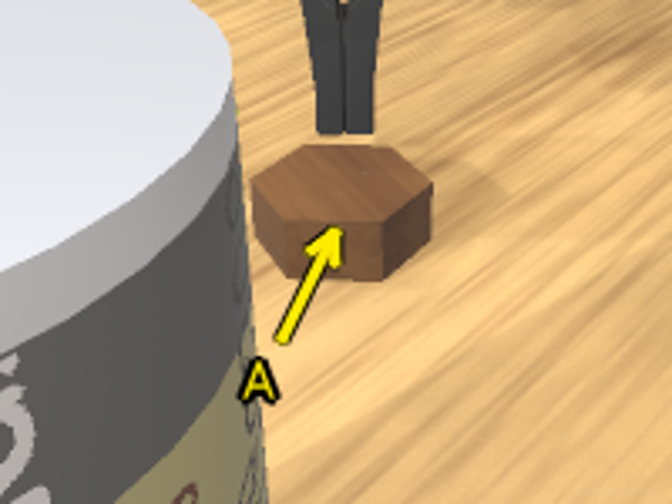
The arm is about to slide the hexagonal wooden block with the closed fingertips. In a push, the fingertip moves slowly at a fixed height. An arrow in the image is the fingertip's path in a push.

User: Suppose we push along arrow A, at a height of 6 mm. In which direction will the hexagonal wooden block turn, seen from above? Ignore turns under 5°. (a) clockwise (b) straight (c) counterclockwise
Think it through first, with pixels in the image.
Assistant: The push goes from [282, 339] to [334, 232].
In the image, it goes mostly up.
The center of mass is at [341, 209]. Projected to the push's height, it's at [341, 219].
The push's line passes through the center of mass.
Pushing up, through the center of mass, slides it with almost no turn.
Answer: b
